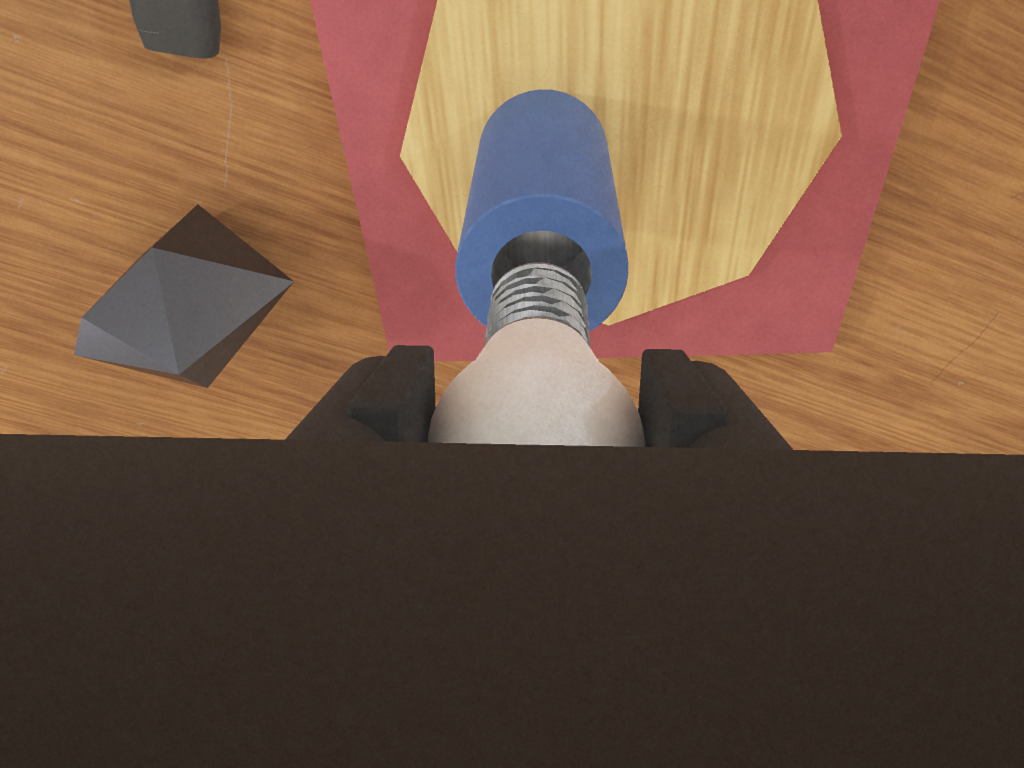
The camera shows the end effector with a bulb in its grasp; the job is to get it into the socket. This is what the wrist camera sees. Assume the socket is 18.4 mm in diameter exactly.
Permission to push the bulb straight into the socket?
Not yet. Move the bulb 0.5 mm right. Then guide it straight in.
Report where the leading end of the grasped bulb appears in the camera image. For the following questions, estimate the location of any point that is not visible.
(538, 302)
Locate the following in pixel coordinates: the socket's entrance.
(541, 276)
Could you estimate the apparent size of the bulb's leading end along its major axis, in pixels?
88 px
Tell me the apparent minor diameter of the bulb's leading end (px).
74 px
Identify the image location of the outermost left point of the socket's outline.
(491, 276)
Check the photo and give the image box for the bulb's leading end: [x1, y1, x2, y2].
[493, 263, 582, 337]
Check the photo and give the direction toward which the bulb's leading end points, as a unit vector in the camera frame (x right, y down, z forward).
[0.04, -0.65, 0.76]
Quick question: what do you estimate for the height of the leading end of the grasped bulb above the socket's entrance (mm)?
8.4 mm
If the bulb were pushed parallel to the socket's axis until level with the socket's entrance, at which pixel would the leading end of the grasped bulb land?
(538, 276)
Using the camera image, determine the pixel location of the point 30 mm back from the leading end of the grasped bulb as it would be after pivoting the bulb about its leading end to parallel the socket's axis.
(535, 421)
